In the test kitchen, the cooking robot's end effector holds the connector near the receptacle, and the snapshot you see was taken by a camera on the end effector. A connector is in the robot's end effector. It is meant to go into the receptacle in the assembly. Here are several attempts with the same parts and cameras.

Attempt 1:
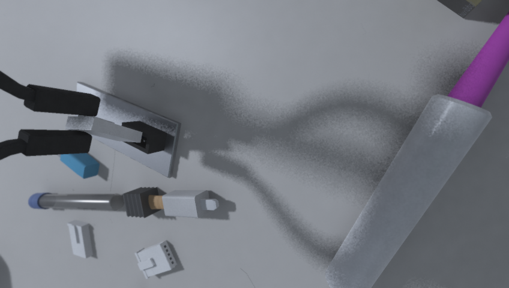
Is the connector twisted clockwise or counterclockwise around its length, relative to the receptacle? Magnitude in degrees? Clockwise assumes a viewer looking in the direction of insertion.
counterclockwise, 17°
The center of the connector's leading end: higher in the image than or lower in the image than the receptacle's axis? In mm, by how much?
higher, 0.8 mm
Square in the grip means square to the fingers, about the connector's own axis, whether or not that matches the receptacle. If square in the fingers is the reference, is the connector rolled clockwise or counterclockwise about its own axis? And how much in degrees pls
counterclockwise, 17°
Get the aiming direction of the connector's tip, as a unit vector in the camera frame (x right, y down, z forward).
[0.40, 0.20, 0.89]

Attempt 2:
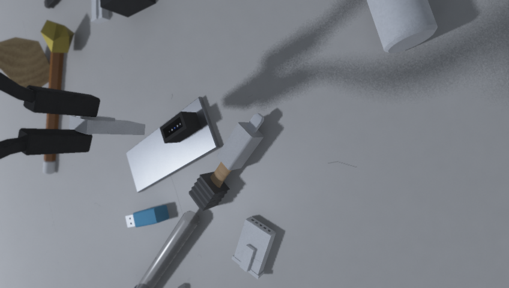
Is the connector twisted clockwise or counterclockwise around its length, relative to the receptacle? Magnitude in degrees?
clockwise, 33°
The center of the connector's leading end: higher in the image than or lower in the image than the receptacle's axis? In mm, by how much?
higher, 0.2 mm
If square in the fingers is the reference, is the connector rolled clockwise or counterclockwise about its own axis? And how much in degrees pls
counterclockwise, 10°
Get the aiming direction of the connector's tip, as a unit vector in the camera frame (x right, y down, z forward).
[0.58, 0.00, 0.82]

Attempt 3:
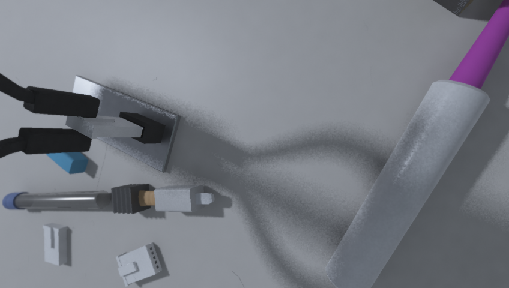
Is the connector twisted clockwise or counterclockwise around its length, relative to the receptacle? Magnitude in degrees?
0°
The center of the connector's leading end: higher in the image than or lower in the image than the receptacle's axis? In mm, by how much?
0.0 mm
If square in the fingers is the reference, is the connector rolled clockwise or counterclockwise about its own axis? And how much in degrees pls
0°
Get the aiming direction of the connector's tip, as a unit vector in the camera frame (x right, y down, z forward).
[0.40, -0.02, 0.92]

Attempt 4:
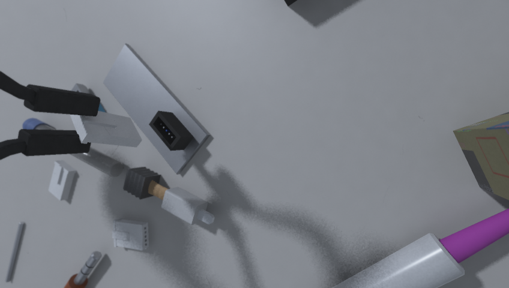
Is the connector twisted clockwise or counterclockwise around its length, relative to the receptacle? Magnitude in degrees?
clockwise, 2°
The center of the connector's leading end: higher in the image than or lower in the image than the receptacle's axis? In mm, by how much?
lower, 1.3 mm
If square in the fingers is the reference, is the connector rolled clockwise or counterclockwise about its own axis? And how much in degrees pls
clockwise, 26°
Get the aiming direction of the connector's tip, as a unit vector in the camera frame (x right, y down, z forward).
[0.51, 0.11, 0.86]

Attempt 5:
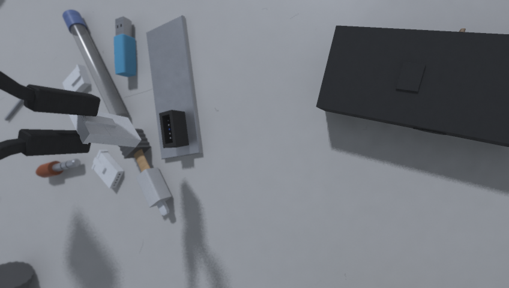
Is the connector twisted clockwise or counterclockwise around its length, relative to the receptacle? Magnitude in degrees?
counterclockwise, 36°
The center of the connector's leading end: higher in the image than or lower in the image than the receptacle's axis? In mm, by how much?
lower, 2.3 mm
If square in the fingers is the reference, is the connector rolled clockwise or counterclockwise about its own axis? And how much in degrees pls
clockwise, 26°
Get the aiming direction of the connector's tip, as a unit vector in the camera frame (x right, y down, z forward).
[0.45, 0.10, 0.89]

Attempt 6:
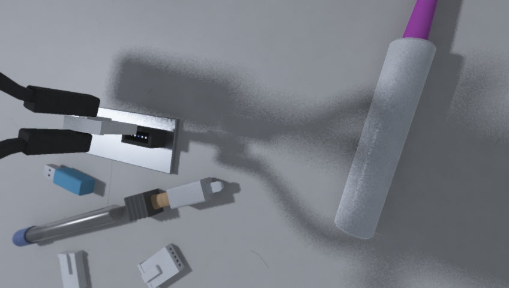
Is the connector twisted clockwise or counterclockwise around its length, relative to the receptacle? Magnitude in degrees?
0°
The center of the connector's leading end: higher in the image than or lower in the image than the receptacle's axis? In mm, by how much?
higher, 4.5 mm
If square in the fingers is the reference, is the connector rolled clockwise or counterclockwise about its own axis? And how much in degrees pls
counterclockwise, 10°
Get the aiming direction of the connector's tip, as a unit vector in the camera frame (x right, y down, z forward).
[0.16, -0.03, 0.99]

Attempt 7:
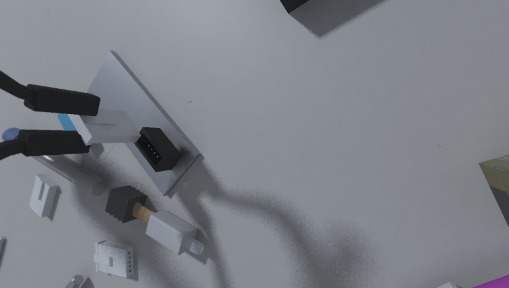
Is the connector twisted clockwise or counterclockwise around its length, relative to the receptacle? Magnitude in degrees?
clockwise, 6°
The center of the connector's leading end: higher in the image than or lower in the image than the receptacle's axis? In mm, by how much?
higher, 10.7 mm
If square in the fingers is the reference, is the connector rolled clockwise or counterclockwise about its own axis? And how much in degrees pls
clockwise, 30°
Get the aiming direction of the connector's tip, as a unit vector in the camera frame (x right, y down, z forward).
[0.40, -0.02, 0.92]

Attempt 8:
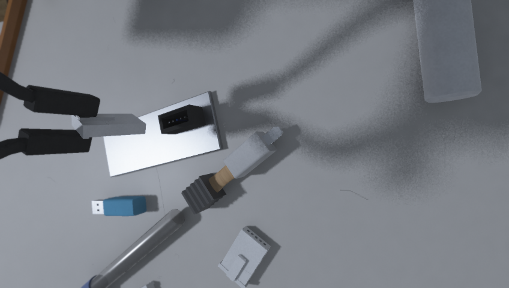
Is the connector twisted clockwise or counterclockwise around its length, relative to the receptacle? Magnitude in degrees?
clockwise, 33°
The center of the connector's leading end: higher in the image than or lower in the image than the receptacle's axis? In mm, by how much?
lower, 3.1 mm
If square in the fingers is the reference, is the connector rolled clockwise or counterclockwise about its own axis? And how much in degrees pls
clockwise, 2°
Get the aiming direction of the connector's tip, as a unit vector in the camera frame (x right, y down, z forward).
[0.68, -0.09, 0.72]
